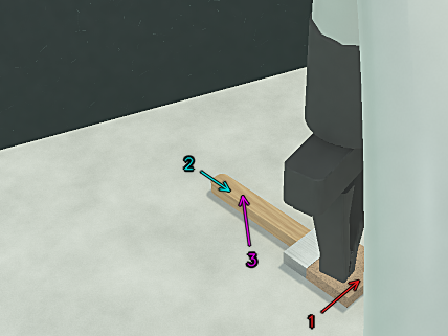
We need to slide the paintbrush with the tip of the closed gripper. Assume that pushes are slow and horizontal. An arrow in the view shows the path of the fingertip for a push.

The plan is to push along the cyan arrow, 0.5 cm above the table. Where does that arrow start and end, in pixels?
From [201, 171] to [229, 190]

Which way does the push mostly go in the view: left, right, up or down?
right

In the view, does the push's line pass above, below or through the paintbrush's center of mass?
Through it

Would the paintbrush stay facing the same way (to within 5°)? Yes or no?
Yes
